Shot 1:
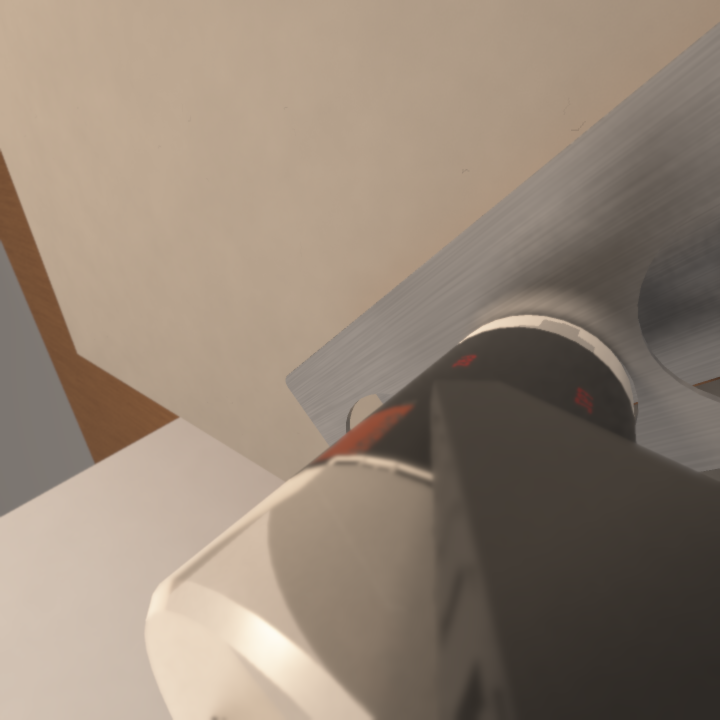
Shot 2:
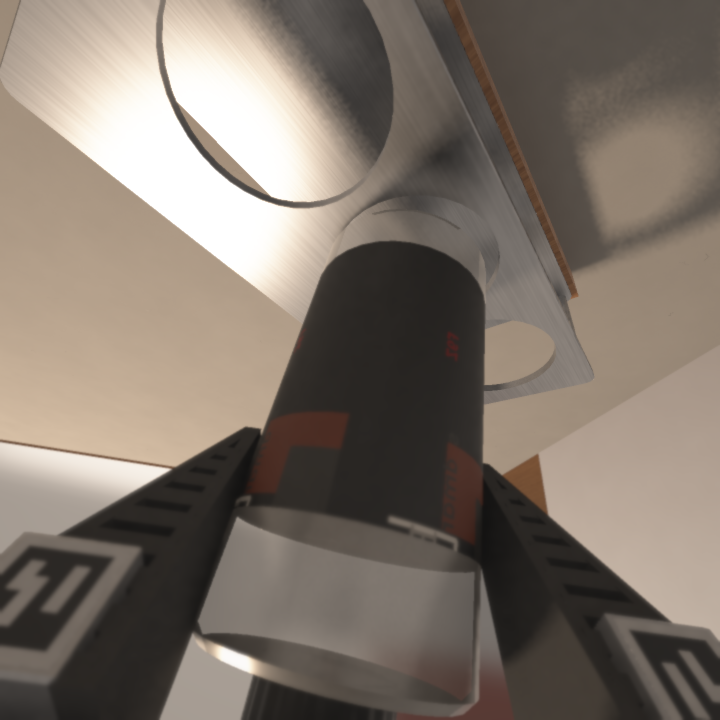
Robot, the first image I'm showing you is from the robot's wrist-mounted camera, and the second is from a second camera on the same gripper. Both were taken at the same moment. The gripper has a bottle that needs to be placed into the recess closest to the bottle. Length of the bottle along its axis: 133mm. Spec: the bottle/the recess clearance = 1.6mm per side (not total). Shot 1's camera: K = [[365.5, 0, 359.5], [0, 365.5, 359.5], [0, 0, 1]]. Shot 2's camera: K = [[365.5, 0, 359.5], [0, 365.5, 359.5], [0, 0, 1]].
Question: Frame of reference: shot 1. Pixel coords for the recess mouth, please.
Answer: (529, 401)
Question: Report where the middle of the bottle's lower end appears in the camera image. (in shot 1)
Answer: (528, 396)
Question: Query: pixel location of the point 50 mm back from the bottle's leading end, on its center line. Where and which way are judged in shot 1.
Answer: (489, 472)
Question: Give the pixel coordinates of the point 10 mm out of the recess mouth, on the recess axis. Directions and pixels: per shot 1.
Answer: (524, 415)
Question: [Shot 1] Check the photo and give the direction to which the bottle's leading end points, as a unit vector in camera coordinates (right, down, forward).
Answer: [0.55, -0.31, 0.77]
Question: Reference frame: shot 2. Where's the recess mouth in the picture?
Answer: (413, 270)
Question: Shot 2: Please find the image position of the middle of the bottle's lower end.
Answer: (404, 275)
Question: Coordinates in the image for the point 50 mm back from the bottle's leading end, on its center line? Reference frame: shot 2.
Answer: (383, 383)
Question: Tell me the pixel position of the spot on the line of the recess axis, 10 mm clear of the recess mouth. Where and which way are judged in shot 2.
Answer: (413, 288)
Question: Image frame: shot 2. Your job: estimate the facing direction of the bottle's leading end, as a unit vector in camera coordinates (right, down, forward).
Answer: [0.20, -0.81, 0.54]
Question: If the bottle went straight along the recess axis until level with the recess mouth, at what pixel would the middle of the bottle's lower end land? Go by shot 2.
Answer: (404, 270)
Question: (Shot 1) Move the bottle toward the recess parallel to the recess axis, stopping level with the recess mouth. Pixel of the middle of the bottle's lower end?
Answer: (529, 392)
